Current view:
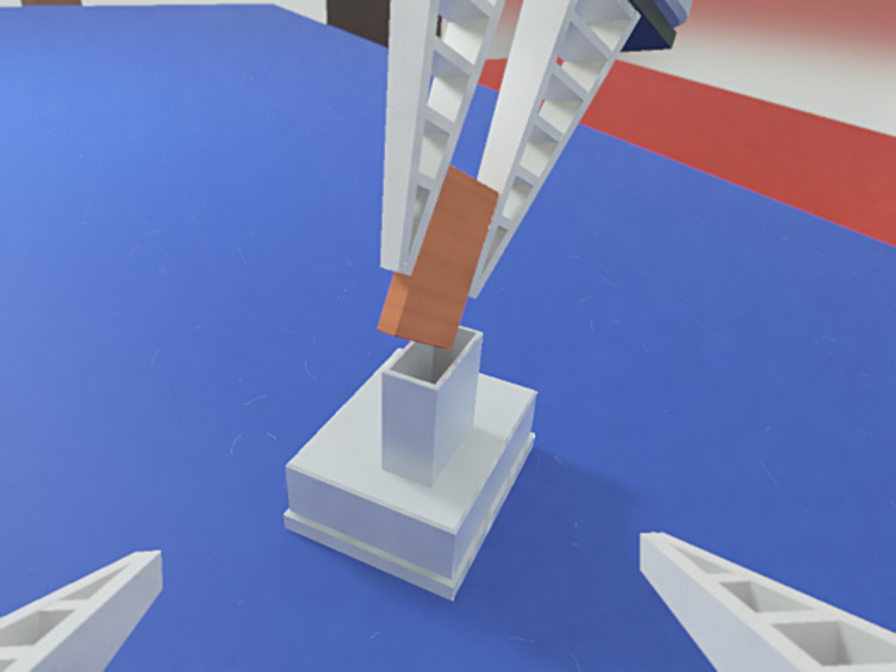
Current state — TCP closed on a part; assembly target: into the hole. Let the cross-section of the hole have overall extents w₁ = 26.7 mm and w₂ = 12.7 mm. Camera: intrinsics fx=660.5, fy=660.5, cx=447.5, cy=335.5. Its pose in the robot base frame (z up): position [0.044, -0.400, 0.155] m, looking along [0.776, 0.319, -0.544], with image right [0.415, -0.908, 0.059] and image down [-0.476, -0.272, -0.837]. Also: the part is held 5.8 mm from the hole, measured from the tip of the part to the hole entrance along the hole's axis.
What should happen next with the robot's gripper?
Tilt the part's top 14° left and 31° toward the camera, pivoting on its bottom. Twist it 24° counterclockwise, as seen from its top. Move the part 5.2 mm right and 4.8 mm away from the camera. Then push it straight in.
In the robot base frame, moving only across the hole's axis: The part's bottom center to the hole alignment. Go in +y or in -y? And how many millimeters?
2.7 mm -y
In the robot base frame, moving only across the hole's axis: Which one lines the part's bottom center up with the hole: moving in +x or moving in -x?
+x
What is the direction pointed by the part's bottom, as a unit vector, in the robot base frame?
[-0.55, 0.01, -0.83]
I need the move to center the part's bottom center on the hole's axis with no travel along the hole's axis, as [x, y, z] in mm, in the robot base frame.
[6.5, -2.7, 0.0]
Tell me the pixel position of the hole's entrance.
[435, 350]
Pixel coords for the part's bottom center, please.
[415, 341]
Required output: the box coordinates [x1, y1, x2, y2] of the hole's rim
[388, 320, 477, 385]
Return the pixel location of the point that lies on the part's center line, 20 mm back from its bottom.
[438, 263]
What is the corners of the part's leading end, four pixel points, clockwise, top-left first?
[379, 331], [433, 344], [448, 350], [394, 336]
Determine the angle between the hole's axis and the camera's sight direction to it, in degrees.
56
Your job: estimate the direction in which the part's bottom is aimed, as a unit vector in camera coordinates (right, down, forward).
[-0.29, 0.96, 0.03]
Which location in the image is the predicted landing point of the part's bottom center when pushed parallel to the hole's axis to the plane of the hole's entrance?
[414, 360]
